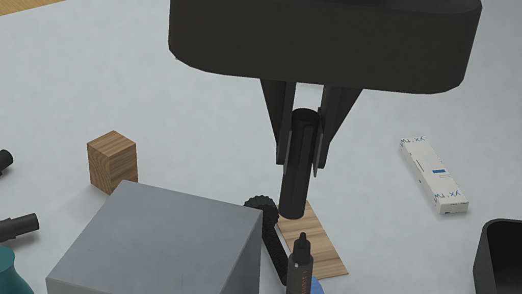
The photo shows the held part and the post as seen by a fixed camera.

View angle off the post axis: 50.3°
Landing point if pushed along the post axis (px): (289, 231)
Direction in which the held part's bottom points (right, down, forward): [-0.11, 0.85, 0.51]
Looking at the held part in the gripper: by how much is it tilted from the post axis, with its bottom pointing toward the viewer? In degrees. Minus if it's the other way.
2.9
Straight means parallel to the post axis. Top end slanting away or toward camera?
away
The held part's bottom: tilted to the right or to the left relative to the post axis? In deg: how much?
Left, 3.8°
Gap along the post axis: 11 mm
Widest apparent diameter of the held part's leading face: 26 px
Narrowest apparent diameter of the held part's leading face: 15 px
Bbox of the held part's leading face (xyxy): [277, 204, 304, 220]
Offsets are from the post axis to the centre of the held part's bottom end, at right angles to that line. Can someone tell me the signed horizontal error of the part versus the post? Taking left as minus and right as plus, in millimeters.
-6 mm
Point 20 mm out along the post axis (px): (305, 200)
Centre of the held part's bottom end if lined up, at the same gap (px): (304, 214)
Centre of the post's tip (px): (303, 233)
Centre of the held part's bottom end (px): (290, 212)
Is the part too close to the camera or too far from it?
Too far
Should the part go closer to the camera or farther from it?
Closer
